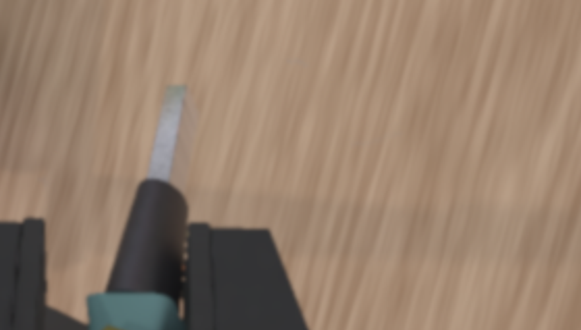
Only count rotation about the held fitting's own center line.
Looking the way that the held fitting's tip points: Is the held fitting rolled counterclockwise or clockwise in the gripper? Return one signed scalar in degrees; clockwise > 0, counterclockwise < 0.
-18
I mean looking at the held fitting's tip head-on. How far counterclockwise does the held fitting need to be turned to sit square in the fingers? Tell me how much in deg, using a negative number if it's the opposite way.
18
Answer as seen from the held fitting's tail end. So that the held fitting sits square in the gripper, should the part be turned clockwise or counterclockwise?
clockwise
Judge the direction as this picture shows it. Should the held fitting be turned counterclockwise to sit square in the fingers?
no
